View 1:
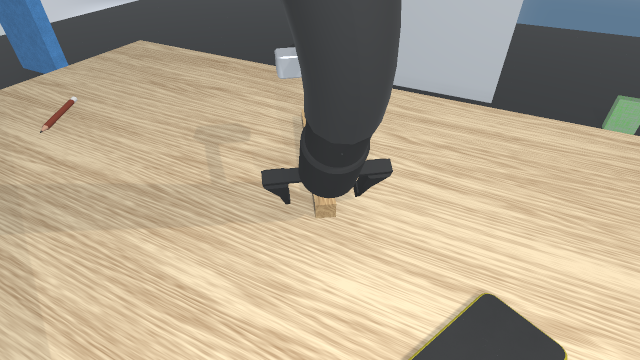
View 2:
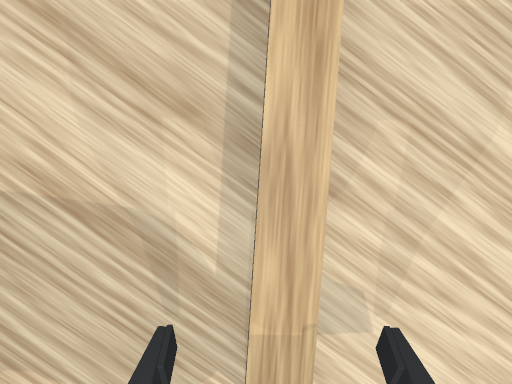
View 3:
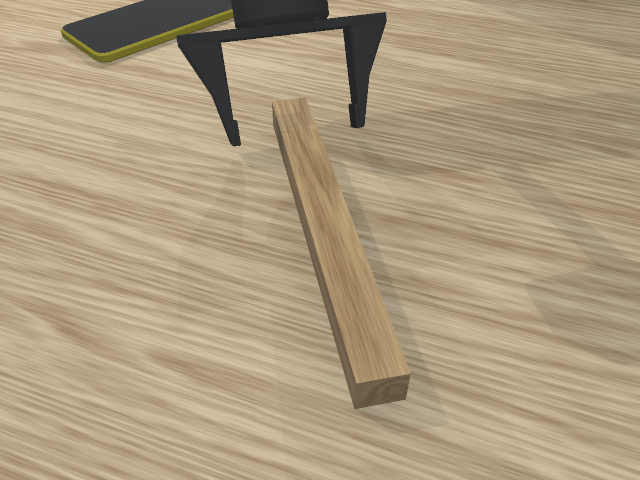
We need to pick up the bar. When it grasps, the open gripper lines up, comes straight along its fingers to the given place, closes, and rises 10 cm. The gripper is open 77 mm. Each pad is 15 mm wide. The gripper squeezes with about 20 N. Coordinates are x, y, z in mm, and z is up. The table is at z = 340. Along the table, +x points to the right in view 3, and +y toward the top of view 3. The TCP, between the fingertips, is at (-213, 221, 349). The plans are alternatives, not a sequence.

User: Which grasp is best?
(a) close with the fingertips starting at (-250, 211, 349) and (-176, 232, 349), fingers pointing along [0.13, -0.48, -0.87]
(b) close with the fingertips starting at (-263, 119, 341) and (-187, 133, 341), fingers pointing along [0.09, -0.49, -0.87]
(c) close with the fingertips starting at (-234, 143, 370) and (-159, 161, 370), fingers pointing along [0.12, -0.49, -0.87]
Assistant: (a)
